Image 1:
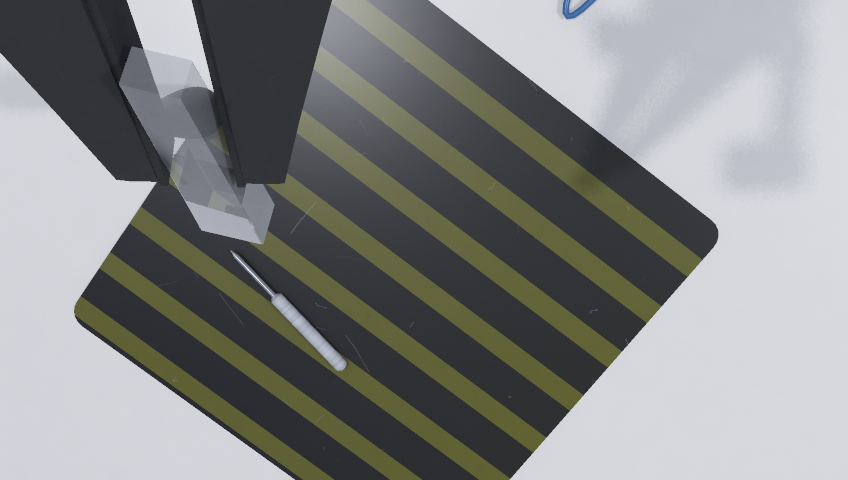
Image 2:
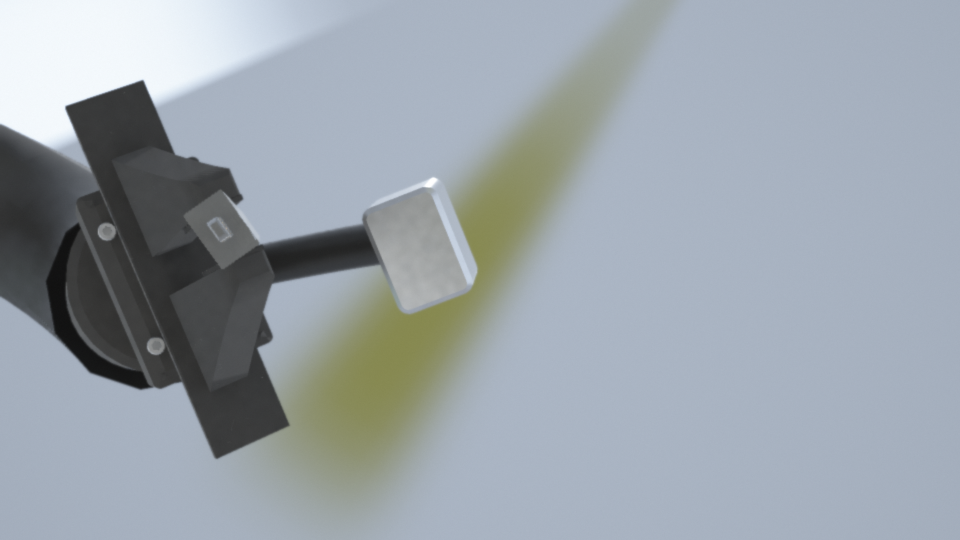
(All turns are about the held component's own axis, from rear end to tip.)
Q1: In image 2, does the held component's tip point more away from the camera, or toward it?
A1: toward
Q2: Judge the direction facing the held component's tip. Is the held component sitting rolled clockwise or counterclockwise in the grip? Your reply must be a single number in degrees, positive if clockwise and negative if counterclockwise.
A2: -13
